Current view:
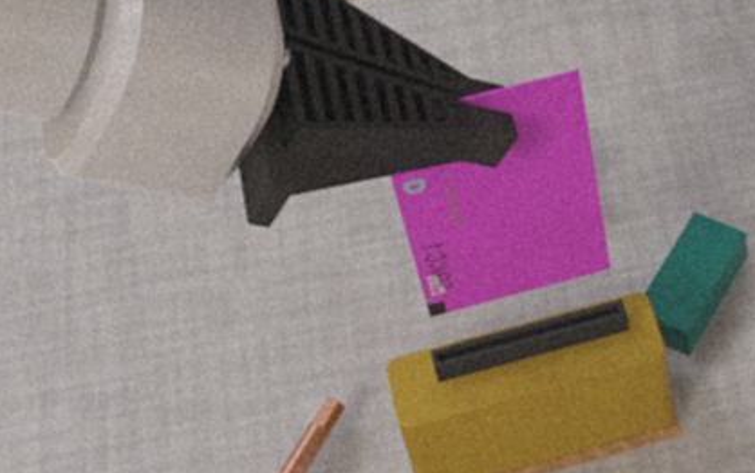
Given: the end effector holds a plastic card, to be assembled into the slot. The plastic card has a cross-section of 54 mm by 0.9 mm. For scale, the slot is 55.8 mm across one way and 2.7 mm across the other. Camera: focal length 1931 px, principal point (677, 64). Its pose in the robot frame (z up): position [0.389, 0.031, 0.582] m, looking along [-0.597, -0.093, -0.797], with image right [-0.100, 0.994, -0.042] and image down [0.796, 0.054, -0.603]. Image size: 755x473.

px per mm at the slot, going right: 3.4
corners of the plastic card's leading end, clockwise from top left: (434, 314), (605, 268), (606, 270), (434, 316)
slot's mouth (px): (529, 332)

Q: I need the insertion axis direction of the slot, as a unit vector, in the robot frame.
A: [0.09, 0.04, -1.00]
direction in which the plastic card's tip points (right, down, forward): [0.07, 0.68, 0.73]

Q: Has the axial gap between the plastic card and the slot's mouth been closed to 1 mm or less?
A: no
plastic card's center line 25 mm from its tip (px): (509, 239)
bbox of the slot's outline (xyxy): [436, 304, 620, 361]

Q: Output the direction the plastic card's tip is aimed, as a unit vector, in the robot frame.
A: [0.09, 0.04, -0.99]
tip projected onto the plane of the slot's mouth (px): (530, 334)

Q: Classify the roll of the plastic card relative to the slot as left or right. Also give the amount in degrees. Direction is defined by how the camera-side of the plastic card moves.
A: 0°
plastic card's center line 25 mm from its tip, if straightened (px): (509, 240)

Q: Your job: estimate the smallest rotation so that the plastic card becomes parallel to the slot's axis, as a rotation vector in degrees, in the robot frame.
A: [0, 0, 0]
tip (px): (520, 292)
